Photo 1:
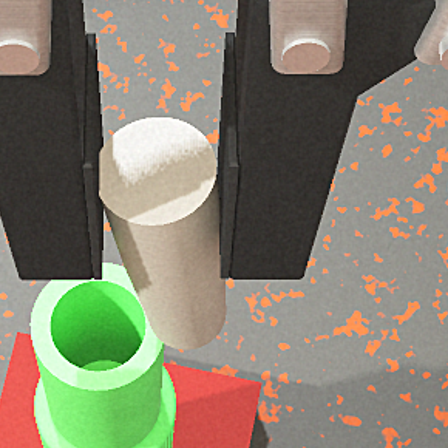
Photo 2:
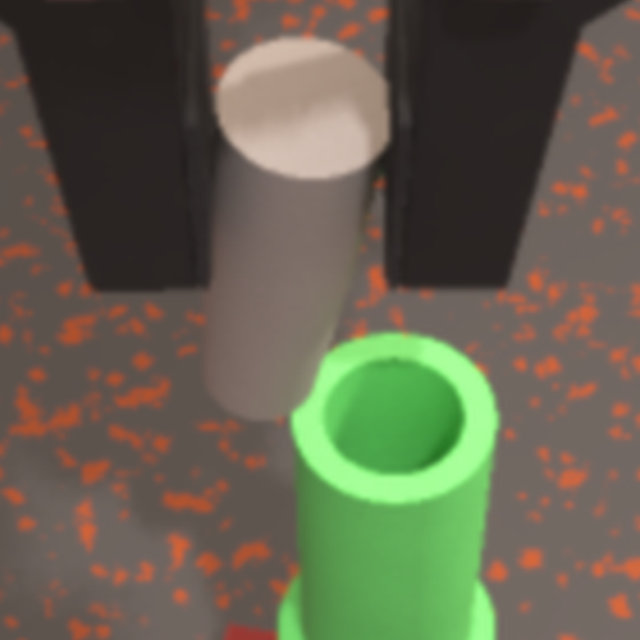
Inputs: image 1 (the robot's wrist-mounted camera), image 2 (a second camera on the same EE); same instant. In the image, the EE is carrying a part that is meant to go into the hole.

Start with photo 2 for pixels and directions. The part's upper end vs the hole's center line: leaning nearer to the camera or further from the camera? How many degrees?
Nearer, 5°

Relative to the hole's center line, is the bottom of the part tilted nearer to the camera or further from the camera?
Further

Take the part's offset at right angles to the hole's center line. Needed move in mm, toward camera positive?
0.7 mm

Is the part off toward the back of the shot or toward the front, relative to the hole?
Toward the back

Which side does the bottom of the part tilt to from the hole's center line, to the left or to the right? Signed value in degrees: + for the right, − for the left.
-7

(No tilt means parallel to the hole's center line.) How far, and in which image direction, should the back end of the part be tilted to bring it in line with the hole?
7° to the left

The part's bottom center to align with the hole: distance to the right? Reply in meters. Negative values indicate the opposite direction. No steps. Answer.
0.0140

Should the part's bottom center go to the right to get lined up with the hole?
Yes
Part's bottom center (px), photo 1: [187, 313]
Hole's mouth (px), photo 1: [98, 325]
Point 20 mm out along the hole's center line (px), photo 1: [93, 281]
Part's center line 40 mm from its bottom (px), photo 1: [158, 186]
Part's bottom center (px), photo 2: [260, 370]
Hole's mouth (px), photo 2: [394, 415]
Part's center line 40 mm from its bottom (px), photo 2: [301, 134]
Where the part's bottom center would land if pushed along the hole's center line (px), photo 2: [262, 412]
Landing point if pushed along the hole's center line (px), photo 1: [185, 329]
